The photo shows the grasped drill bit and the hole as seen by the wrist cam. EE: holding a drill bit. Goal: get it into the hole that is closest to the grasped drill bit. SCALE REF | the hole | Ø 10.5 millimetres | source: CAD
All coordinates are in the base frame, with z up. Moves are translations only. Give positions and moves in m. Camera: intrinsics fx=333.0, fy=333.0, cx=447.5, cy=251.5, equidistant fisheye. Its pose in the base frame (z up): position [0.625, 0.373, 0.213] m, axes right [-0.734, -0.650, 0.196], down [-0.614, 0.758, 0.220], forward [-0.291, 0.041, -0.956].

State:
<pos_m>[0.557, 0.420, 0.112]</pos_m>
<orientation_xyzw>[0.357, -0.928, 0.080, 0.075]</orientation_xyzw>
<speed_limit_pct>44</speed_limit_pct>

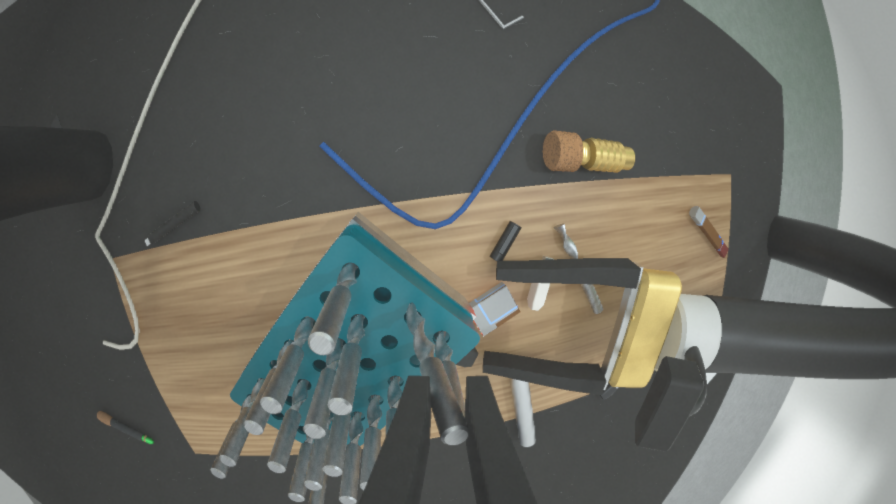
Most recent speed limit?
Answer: 44%

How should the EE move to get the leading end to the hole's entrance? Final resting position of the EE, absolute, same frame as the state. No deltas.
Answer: [0.553, 0.424, 0.111]
